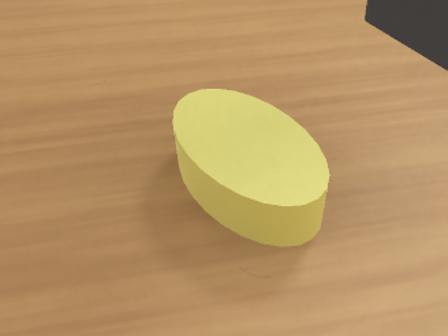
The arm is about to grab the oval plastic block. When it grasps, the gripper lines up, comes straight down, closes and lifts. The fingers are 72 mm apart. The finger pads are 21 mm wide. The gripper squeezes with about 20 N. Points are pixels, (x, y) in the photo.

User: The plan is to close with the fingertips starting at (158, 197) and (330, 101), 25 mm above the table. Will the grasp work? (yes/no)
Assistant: no
